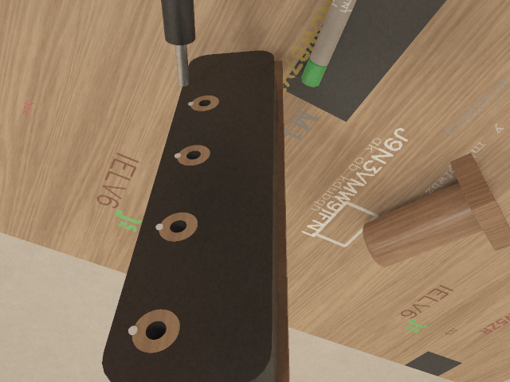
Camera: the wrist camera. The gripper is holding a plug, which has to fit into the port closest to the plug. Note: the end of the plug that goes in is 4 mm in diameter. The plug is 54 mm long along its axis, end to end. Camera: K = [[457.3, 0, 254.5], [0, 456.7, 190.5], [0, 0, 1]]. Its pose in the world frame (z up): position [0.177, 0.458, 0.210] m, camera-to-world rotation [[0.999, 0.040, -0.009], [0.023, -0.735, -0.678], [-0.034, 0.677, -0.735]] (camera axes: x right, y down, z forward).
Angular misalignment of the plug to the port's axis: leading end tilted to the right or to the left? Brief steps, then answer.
Leading end at (183, 84)
20 mm back along its center line: (179, 32)
If it were straight, that would be at (171, 30)
The difference has a component of 8.2 px to the right
At about 3.06 px/mm, that's 8.2 / 3.06 = 2.7 mm
Its rear end leans asin(2.7 / 20) = 8° that way, so its leading end points to the left
Answer: Left
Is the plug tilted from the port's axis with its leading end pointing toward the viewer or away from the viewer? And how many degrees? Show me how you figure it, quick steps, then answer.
If it were straight, the plug would be seen about 62° from end-on
It's seen about 57° from end-on
Its rear end leans 62 - 57 = 5° toward the viewer, so its leading end points away from the viewer
Answer: 5° away
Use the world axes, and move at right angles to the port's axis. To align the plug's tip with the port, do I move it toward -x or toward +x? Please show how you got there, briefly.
Move to the right ≈ 5.9 mm, along [0.96, 0.13, -0.24]
Move away from the viewer ≈ -4.3 mm, along [-0.24, -0.03, -0.97]
x: 5.9 × 0.96 + -4.3 × -0.24 = 6.7 mm
Answer: +x
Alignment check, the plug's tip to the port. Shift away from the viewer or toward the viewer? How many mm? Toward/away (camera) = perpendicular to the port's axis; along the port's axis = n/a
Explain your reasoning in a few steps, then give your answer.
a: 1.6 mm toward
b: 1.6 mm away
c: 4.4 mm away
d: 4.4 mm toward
Leading end at (183, 84), port at (204, 103)
Gap along the axis ≈ 6.6 mm
Pushed straight in, it lands at (187, 100)
Its miss has a component of 6.1 px away from the viewer
Scale that way ≈ 1.4 px/mm
Offset = 6.1 / 1.4 = 4.4 mm
Answer: d
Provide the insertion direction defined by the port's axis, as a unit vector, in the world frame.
[0.13, -0.99, 0.00]
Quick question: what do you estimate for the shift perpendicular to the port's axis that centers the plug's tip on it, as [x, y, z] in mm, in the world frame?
[6.7, 0.9, 2.8]
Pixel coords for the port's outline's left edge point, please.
(198, 104)
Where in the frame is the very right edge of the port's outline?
(210, 101)
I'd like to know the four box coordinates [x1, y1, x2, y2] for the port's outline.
[198, 99, 210, 106]
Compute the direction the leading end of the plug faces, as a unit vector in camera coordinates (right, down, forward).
[-0.04, 0.69, 0.72]
